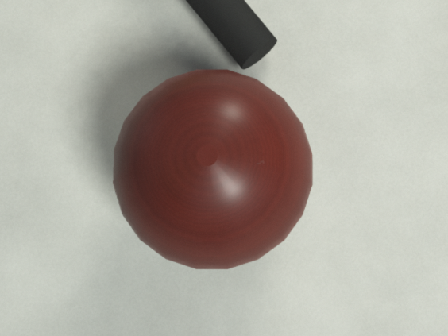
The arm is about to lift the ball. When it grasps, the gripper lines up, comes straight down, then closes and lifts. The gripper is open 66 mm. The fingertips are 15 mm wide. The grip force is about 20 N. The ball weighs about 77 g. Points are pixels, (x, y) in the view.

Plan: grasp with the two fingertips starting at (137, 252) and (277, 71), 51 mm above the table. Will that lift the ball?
No
